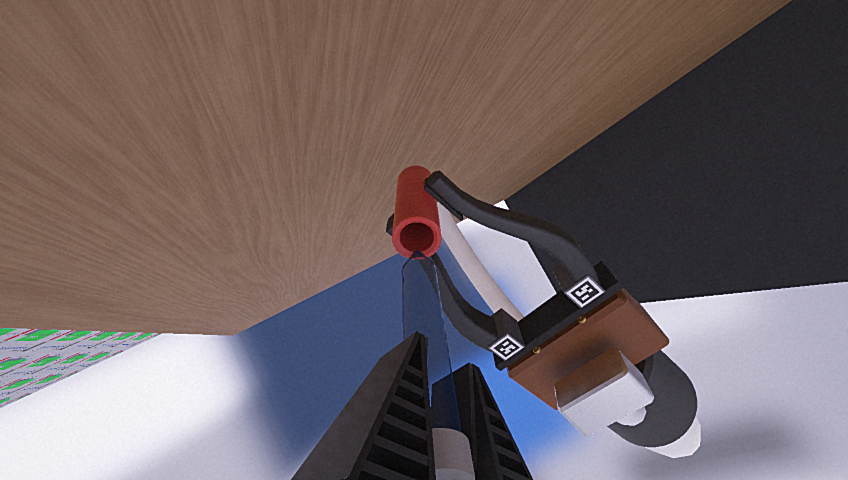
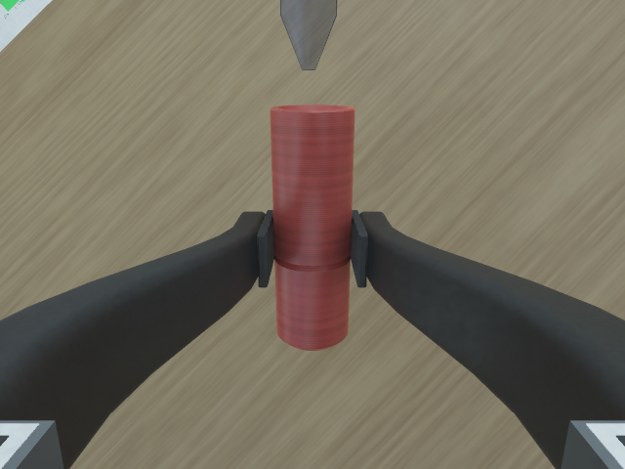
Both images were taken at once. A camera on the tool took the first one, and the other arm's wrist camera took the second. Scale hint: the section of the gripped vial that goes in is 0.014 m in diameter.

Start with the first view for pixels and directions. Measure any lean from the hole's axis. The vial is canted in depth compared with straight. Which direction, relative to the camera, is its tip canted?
Toward the camera
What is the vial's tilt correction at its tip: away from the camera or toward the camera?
The tip needs 2° away from the camera.
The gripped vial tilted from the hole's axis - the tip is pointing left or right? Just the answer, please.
Left
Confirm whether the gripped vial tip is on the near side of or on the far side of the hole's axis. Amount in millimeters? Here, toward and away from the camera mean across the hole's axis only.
Far side, 1.4 mm
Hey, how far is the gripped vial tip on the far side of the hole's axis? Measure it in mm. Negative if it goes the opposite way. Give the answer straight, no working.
1.4
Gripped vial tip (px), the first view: (417, 253)
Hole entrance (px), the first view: (416, 239)
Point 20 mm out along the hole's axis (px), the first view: (417, 264)
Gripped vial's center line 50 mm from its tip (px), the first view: (425, 343)
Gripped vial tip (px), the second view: (308, 70)
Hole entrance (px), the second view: (312, 107)
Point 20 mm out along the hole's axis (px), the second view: (312, 25)
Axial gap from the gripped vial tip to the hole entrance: 9.4 mm
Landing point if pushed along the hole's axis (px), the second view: (308, 107)
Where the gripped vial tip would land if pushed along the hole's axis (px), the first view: (417, 242)
